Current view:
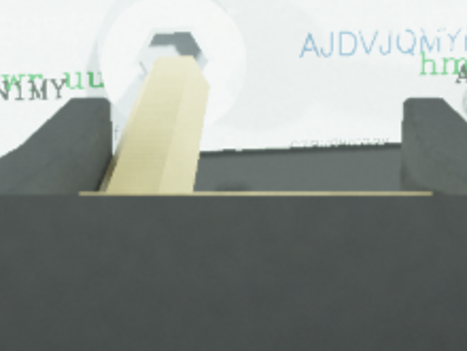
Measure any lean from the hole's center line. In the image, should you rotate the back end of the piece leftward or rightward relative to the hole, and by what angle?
Rightward, 8°

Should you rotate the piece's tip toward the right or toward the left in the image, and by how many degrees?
Toward the left, 8°

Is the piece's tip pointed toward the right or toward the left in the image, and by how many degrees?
Toward the right, 8°

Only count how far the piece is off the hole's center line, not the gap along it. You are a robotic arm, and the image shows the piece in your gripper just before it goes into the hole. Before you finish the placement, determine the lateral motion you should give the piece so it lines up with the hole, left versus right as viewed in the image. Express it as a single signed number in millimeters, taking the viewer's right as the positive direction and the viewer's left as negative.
+0.6 mm

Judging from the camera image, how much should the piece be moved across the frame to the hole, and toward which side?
0.6 mm toward the right

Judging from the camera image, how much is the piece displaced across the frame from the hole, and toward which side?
0.6 mm toward the left

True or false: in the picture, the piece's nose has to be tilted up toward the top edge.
True

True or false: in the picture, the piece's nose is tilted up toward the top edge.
False

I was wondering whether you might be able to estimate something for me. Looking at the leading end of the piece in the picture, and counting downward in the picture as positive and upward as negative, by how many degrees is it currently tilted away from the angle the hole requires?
+2°
